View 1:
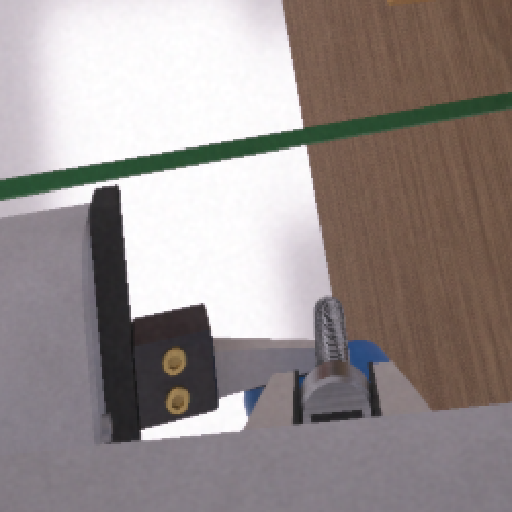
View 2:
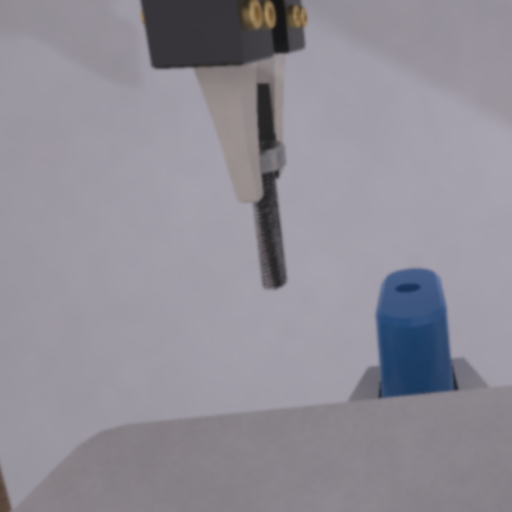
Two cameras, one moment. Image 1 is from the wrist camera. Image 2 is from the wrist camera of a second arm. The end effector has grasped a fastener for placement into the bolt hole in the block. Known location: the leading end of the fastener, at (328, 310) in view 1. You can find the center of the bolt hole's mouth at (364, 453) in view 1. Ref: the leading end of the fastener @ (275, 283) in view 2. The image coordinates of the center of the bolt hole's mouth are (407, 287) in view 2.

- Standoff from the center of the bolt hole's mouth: 5.9 mm
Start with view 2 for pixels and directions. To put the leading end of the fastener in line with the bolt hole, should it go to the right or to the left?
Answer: Right
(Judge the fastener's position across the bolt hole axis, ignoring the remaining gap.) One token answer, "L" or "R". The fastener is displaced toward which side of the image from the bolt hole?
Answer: L
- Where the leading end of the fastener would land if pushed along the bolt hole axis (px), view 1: (320, 299)
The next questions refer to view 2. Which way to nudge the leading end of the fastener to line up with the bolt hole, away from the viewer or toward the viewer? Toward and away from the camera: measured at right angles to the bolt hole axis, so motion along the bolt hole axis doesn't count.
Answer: Away
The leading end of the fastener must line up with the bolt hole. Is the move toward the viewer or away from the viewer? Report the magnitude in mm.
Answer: Away, 0.8 mm
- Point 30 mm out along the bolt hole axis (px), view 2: (398, 171)
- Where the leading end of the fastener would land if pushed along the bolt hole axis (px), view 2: (276, 308)
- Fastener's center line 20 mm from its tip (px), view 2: (265, 206)
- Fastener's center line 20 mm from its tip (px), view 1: (332, 363)
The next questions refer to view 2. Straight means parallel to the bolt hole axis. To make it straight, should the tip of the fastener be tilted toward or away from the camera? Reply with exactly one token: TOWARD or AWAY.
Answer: TOWARD
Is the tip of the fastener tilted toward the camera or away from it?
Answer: away
